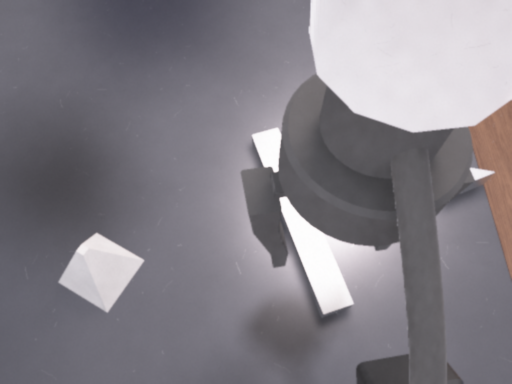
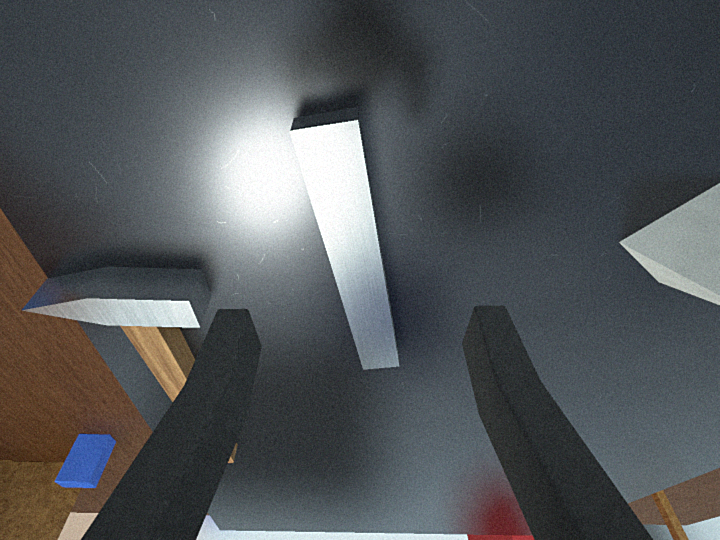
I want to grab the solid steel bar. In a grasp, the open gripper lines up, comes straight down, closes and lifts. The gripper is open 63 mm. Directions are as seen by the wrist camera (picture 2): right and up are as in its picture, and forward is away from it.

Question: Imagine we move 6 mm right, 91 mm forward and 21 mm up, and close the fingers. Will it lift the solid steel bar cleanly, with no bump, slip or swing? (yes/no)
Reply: yes

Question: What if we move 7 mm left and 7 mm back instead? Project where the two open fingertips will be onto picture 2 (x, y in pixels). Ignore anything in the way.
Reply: (224, 333) and (450, 330)

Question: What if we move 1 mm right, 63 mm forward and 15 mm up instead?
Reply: (295, 275) and (429, 273)

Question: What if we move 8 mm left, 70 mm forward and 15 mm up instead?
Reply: (278, 274) and (408, 273)

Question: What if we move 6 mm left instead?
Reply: (236, 329) and (448, 326)

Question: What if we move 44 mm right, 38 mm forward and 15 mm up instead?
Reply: (392, 276) and (549, 274)

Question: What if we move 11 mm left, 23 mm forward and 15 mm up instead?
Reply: (243, 278) and (418, 276)
